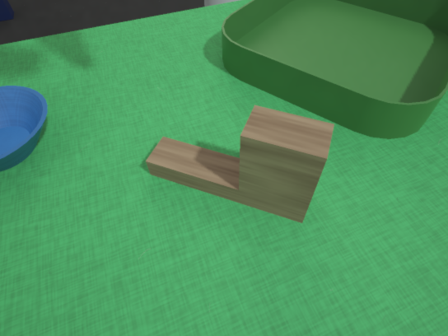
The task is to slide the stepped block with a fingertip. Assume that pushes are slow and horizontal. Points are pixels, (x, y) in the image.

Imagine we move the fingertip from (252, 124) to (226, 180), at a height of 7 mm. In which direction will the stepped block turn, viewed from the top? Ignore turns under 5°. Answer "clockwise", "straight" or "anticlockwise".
anticlockwise
